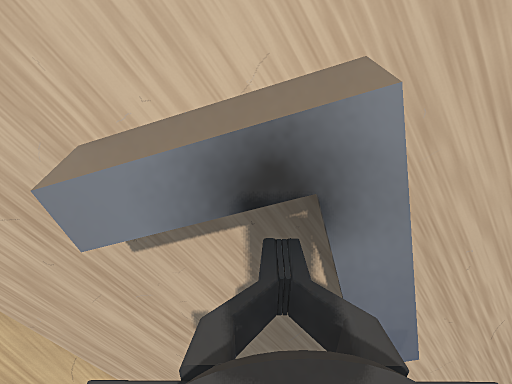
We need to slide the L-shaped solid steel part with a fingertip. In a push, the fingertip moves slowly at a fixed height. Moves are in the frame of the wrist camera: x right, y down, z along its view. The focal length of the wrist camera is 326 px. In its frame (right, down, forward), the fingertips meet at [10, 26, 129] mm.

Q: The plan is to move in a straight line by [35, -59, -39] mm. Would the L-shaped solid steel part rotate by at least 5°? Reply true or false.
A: true
